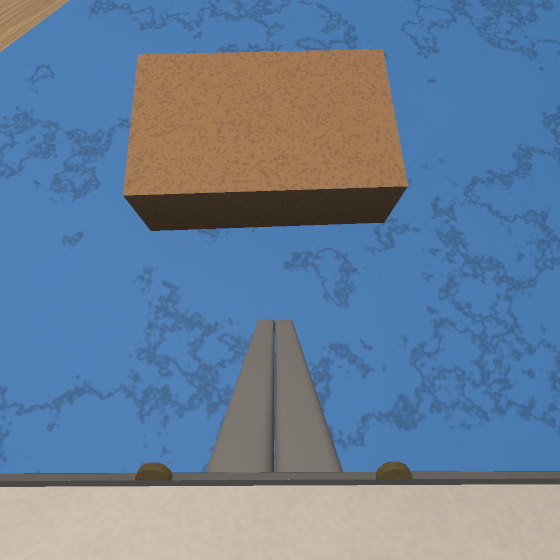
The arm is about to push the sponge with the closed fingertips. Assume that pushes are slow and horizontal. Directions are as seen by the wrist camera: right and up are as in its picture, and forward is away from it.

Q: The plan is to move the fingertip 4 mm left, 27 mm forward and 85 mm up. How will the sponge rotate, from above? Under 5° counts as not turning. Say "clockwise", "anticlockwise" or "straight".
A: straight
